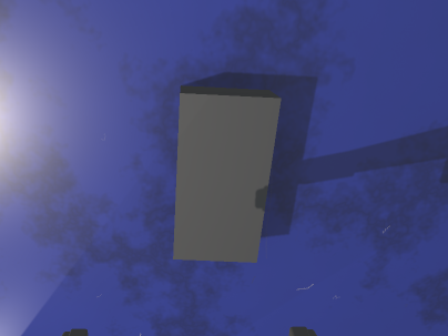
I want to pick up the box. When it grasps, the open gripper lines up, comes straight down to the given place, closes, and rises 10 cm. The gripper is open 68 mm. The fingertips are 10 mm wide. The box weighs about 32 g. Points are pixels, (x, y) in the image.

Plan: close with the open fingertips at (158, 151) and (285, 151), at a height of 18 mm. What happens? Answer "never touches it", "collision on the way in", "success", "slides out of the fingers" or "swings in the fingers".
success
